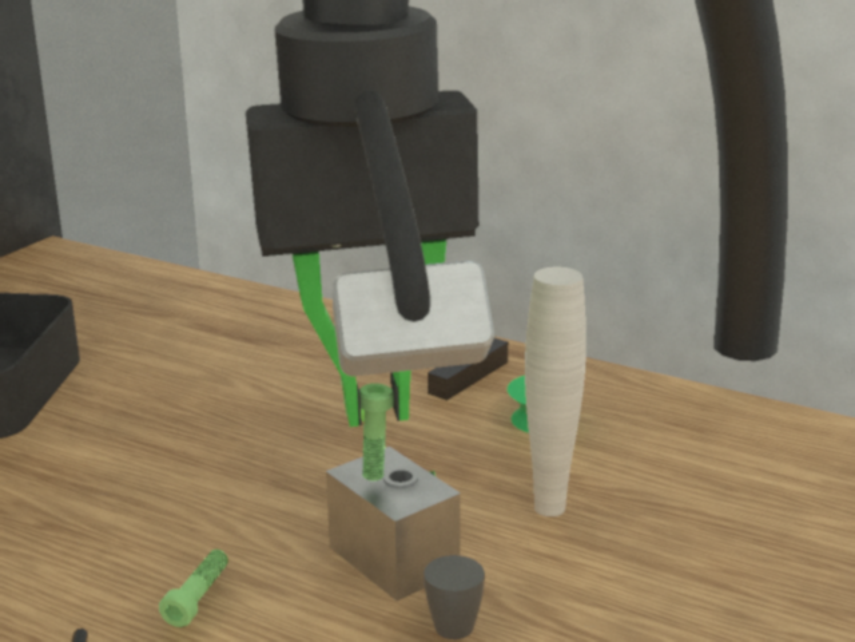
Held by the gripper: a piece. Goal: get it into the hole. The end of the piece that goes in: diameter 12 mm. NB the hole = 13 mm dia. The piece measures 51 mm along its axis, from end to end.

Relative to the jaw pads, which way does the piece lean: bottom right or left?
Left
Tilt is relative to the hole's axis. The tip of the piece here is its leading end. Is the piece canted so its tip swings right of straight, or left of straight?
Left
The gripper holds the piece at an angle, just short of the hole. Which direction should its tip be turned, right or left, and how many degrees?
Right, 3 degrees
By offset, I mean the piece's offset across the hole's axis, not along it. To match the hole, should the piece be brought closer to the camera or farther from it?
Farther
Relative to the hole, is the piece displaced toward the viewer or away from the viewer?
Toward the viewer
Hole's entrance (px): [400, 476]
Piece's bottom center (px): [373, 475]
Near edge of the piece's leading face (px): [373, 481]
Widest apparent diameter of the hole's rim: 24 px
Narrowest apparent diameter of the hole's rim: 12 px
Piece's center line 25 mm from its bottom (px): [374, 434]
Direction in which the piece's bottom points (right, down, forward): [-0.05, 0.92, 0.40]
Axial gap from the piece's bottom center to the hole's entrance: 3.4 mm
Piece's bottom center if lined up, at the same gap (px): [400, 470]
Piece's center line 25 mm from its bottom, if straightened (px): [371, 434]
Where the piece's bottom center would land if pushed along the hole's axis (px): [373, 481]
